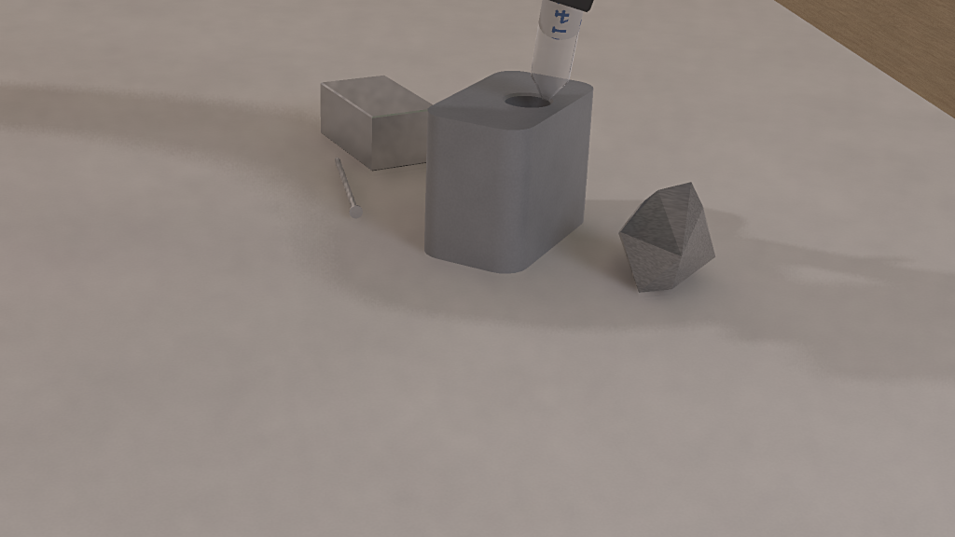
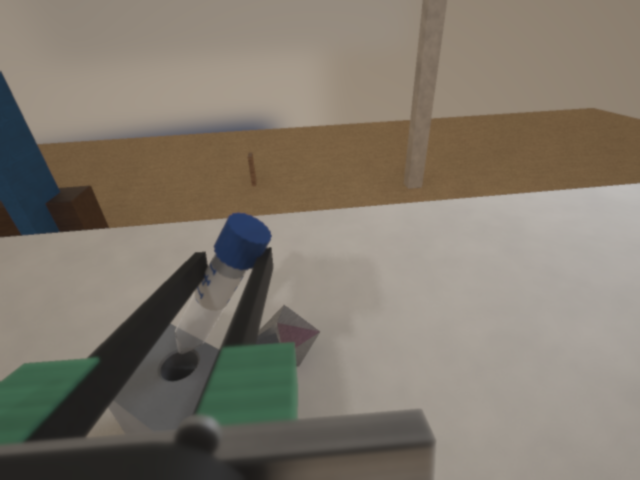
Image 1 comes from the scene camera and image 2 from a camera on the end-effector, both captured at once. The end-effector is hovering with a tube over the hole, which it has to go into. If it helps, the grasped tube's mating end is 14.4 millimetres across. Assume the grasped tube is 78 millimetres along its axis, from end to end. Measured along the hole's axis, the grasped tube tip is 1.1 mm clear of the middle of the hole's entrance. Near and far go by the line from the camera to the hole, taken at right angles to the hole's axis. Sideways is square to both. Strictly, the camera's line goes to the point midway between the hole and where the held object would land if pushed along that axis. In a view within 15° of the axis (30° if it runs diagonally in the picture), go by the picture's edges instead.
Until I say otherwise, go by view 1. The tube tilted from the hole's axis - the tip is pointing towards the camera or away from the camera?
away
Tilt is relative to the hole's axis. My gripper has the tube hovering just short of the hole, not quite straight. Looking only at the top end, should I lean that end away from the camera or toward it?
Away from the camera.
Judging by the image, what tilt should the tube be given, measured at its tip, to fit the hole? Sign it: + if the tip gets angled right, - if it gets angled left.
4°
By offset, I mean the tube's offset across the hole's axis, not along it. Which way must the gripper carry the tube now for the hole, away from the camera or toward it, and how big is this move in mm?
Toward the camera, 1.4 mm.
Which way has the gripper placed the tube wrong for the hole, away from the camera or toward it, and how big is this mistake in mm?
Away from the camera, 1.4 mm.
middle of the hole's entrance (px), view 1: x=527, y=100
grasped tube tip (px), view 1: x=545, y=96
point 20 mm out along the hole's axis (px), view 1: x=530, y=46
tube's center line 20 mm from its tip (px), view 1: x=552, y=60
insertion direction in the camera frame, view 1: [-0.04, 0.91, 0.41]
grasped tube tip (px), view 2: x=181, y=350
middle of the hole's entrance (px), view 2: x=179, y=363
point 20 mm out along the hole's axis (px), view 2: x=166, y=334
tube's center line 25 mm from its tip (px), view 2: x=200, y=317
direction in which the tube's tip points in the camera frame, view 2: [-0.51, 0.74, 0.44]
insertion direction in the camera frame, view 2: [0.04, 0.85, 0.53]
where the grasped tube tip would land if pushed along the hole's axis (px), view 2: x=182, y=352
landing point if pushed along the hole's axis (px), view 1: x=545, y=99
